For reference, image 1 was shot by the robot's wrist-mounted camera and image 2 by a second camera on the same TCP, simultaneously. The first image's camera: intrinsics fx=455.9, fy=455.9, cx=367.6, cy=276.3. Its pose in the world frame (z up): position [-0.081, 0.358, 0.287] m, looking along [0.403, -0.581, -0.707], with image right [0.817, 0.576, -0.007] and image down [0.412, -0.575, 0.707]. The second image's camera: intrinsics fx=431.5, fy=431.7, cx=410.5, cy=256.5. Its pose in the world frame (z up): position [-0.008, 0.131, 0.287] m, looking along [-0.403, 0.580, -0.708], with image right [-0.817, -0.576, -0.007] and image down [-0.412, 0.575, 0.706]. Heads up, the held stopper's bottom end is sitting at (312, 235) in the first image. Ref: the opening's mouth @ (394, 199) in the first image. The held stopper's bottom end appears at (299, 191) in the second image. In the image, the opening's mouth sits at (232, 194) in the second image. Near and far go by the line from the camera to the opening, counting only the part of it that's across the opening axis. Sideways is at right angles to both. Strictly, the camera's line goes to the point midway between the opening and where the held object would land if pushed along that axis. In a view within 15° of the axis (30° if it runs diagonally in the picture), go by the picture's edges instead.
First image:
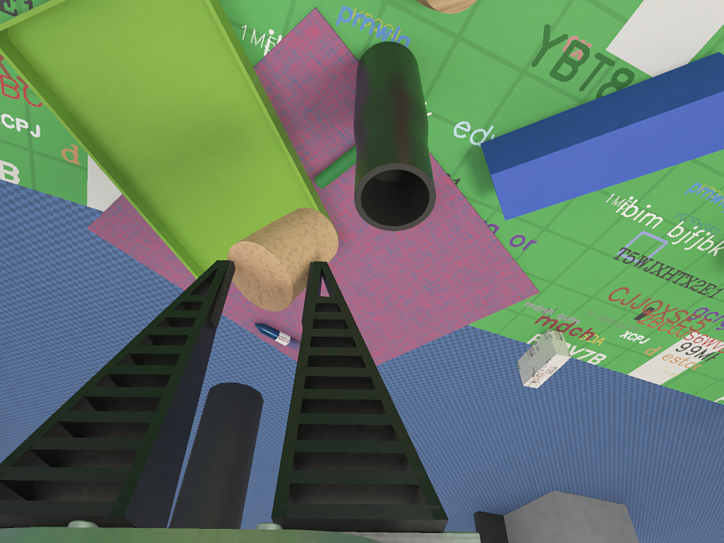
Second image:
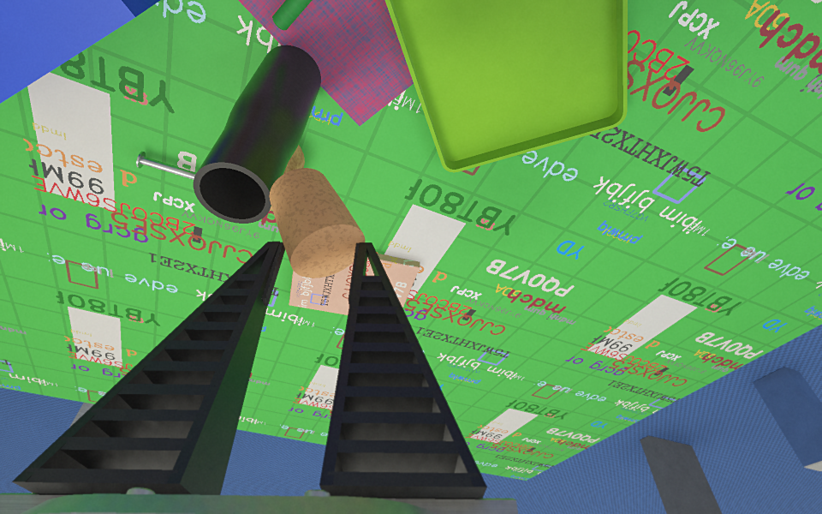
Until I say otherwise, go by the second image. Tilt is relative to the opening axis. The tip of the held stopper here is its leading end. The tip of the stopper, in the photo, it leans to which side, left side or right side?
left

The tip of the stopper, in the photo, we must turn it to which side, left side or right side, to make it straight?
right

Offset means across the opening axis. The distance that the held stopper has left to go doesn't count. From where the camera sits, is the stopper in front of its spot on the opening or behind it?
in front

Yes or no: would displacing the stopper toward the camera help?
No
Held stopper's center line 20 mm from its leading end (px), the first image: (283, 258)
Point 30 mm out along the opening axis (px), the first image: (397, 247)
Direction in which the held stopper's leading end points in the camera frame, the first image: [0.46, -0.51, 0.73]
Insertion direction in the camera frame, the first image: [0.01, -0.71, 0.71]
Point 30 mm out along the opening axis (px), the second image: (210, 240)
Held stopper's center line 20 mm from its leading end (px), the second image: (315, 225)
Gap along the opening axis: 11.2 mm
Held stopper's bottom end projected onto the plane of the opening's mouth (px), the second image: (304, 176)
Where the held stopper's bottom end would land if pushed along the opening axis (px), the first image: (315, 218)

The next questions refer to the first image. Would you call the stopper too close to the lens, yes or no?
No

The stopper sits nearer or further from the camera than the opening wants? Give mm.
Further, 12.1 mm.

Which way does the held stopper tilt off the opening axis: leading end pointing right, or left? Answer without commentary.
Right

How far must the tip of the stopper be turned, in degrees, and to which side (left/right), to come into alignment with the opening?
28 degrees, left

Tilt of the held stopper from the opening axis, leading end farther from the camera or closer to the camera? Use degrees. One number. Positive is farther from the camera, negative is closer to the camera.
8
